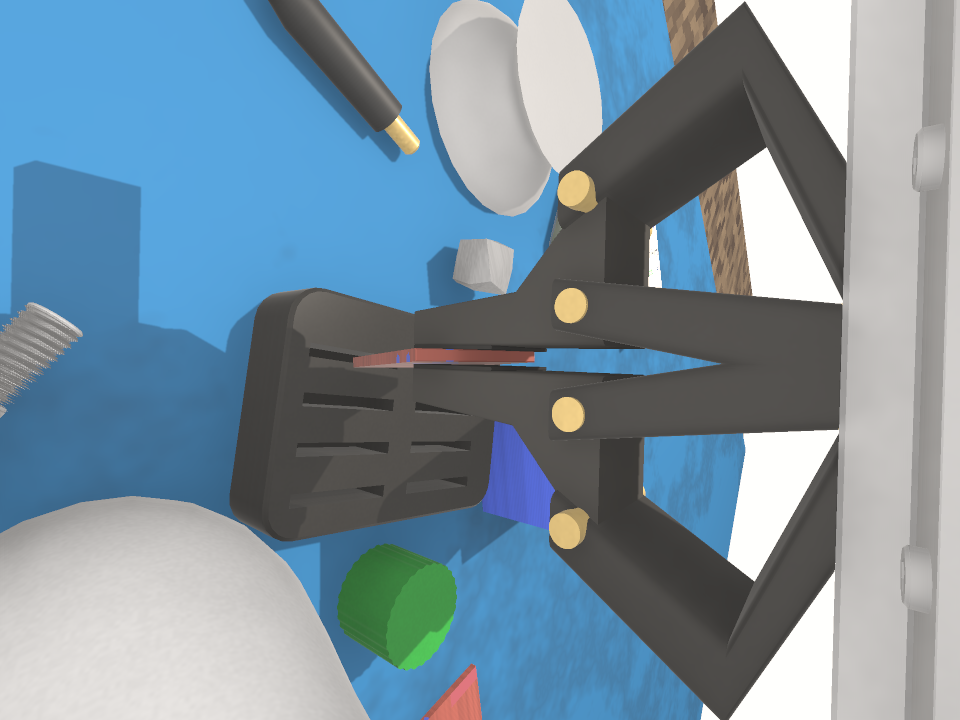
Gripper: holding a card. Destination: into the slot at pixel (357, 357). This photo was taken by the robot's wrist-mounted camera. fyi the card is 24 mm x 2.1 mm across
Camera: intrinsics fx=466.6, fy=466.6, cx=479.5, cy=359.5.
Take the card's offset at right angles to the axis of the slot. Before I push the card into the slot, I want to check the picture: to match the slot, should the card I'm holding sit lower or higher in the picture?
higher

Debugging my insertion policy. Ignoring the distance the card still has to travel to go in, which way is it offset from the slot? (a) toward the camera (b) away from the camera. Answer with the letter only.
b

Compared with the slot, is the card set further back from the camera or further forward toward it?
Further back

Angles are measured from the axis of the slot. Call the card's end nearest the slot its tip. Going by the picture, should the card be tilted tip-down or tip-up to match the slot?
tip-up

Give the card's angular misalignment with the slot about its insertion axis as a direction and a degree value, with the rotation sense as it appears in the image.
anticlockwise 7 deg

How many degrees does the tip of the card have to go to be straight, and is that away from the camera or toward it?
19°, toward the camera
